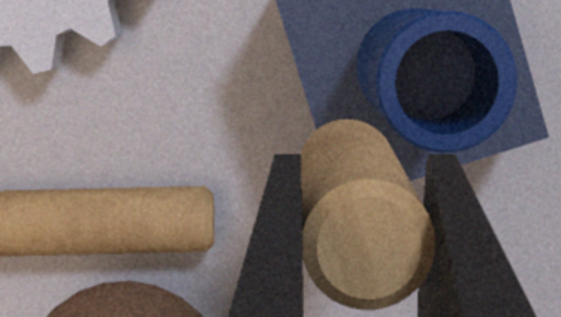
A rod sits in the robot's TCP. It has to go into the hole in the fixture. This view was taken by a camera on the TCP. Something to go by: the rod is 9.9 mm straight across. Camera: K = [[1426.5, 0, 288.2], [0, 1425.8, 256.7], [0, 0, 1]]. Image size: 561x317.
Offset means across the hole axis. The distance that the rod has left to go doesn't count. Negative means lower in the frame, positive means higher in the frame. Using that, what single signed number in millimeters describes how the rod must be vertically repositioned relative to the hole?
+8.3 mm

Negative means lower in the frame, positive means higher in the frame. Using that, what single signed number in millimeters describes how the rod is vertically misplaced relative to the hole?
-8.3 mm

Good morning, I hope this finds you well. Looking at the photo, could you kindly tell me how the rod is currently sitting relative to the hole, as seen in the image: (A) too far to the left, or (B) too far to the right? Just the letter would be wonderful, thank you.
A

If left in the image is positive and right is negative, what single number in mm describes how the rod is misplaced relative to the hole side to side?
+10.7 mm

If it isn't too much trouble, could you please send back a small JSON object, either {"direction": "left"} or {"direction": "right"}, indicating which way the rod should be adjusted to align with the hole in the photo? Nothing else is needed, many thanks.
{"direction": "right"}
